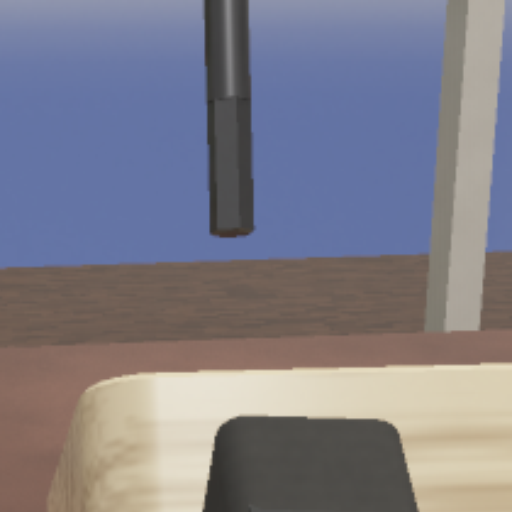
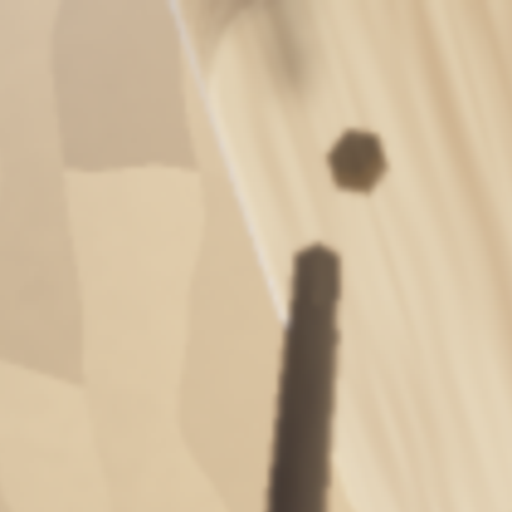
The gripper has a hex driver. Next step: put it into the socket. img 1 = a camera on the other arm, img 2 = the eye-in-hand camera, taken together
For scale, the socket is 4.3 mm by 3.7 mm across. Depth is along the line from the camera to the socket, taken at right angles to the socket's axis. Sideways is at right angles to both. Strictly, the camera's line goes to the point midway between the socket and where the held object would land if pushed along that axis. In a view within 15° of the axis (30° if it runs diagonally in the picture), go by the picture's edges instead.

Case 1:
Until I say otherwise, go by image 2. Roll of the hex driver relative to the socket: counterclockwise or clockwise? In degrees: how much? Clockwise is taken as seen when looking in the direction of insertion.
20° clockwise
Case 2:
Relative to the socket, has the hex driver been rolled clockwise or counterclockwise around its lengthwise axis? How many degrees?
20° clockwise
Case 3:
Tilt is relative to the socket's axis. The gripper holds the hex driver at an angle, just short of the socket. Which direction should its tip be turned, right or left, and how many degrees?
Left, 10 degrees
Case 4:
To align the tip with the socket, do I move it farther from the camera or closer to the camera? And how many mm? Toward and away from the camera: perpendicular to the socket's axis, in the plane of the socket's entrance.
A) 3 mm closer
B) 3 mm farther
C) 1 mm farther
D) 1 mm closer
D
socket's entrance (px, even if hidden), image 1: (215, 396)
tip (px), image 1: (232, 234)
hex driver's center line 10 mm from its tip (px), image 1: (228, 102)
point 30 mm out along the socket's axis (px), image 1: (194, 32)
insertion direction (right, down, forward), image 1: [0.04, 0.99, -0.16]
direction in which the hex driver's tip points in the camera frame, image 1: [0.03, 1.00, 0.01]
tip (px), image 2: (317, 267)
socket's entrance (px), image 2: (358, 161)
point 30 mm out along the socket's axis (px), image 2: (431, 326)
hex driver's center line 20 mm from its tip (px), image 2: (305, 407)
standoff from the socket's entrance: 11 mm
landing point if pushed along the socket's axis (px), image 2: (295, 207)
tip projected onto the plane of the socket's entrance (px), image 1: (240, 379)
